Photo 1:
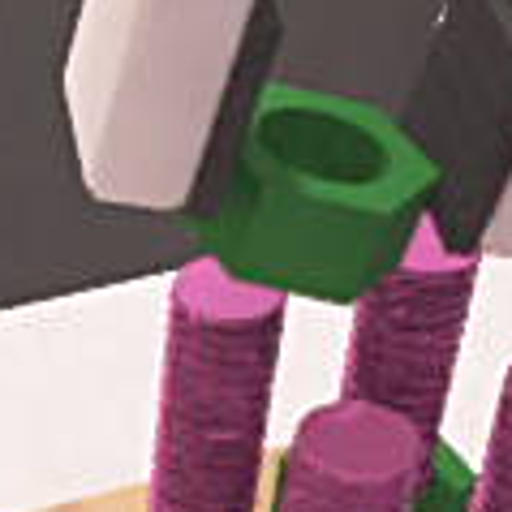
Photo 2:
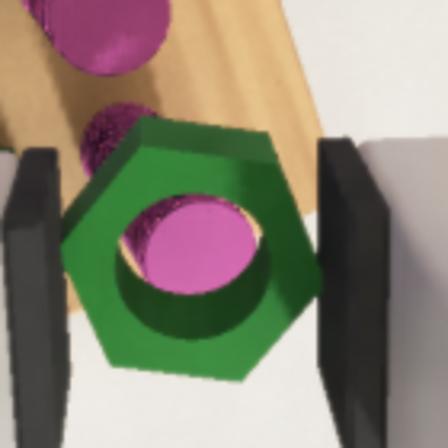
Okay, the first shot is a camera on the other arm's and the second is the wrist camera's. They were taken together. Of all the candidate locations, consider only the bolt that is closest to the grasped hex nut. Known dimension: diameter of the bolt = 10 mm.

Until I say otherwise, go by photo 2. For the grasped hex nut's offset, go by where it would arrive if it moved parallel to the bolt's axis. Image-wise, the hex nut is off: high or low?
High

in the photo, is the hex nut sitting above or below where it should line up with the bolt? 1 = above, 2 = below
1

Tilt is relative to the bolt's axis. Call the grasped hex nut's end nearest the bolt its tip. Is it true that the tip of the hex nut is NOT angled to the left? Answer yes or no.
yes

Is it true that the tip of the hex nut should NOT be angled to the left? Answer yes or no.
no

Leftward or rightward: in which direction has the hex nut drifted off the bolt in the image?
Leftward
